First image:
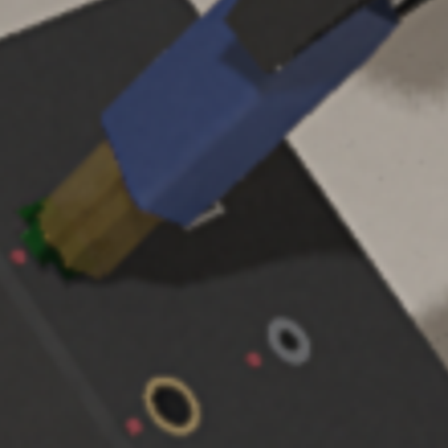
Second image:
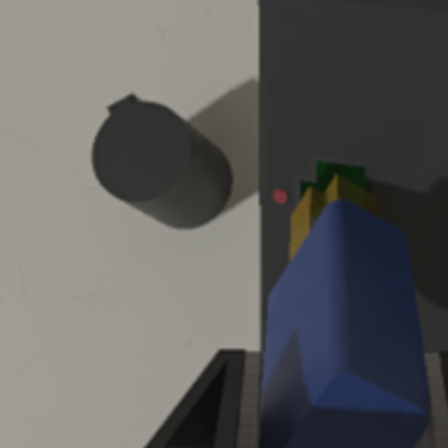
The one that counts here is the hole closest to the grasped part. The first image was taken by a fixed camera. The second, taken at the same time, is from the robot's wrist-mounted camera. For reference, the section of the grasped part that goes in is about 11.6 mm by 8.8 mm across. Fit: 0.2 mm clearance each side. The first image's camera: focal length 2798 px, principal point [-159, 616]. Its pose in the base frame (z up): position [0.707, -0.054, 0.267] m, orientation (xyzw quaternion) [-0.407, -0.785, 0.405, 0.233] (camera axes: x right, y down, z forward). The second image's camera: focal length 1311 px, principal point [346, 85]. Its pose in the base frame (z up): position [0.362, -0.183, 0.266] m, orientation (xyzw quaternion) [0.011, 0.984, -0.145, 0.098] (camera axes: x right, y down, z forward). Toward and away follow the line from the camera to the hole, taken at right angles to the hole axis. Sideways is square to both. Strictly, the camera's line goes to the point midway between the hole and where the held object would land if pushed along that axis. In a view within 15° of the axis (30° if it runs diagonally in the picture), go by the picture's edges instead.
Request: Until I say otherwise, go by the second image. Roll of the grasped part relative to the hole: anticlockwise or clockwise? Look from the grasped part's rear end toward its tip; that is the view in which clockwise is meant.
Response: clockwise
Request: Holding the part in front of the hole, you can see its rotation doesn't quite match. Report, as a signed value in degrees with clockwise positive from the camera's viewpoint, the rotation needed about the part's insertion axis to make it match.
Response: -29 degrees
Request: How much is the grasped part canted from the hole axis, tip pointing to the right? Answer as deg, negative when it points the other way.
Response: -13
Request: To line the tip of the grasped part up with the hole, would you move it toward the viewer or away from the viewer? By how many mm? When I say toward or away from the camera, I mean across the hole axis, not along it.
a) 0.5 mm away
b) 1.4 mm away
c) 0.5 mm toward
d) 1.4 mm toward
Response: d
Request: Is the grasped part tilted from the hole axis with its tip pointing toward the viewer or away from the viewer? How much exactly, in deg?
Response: away, 10°
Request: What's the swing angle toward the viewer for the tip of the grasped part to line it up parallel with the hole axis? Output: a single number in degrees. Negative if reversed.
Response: +10
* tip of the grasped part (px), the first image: [70, 241]
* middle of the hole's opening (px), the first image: [57, 238]
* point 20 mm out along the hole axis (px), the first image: [136, 160]
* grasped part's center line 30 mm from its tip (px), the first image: [220, 98]
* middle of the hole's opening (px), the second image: [340, 203]
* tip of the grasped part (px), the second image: [335, 219]
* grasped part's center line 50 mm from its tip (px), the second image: [342, 427]
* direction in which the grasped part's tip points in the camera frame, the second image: [-0.02, -0.32, 0.95]
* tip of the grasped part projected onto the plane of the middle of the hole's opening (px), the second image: [339, 213]
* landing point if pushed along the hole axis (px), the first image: [63, 247]
